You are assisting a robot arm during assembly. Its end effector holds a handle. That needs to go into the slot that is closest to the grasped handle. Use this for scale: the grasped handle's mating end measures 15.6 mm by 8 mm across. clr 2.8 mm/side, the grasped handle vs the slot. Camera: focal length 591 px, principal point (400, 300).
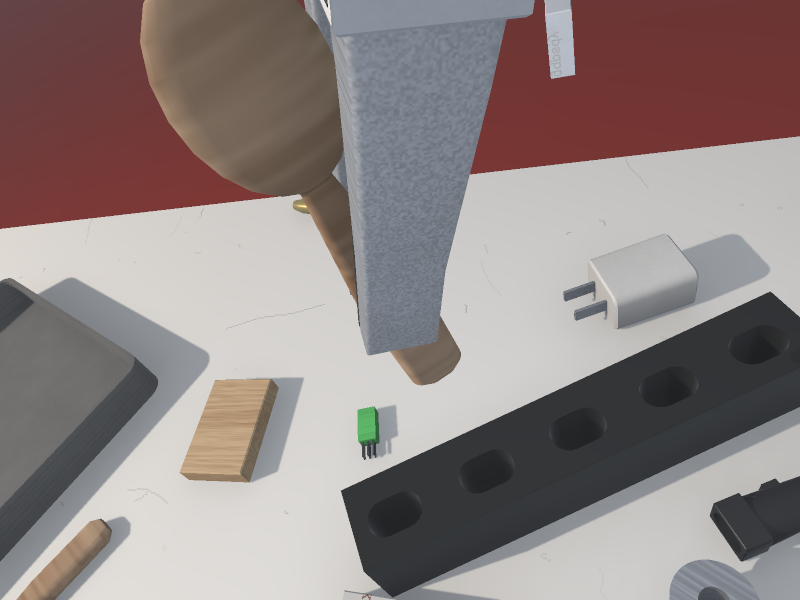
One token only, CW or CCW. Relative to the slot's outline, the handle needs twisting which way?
CW

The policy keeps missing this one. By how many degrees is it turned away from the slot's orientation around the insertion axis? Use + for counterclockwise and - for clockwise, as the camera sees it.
7°

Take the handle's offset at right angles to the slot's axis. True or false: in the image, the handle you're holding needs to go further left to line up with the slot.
False

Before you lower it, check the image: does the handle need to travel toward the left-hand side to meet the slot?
No

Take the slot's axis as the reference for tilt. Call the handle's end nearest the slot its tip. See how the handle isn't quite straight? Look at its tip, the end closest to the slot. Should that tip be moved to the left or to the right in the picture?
Left

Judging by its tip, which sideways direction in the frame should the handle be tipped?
Left

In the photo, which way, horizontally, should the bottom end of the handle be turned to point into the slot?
Left

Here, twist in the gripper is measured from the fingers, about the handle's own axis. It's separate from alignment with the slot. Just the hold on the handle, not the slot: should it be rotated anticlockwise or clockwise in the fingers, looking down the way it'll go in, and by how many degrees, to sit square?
Clockwise, 11°

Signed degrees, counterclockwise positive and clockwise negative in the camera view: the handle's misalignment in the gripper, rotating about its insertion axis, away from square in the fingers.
11°

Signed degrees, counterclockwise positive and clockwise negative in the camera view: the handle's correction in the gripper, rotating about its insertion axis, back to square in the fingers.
-11°
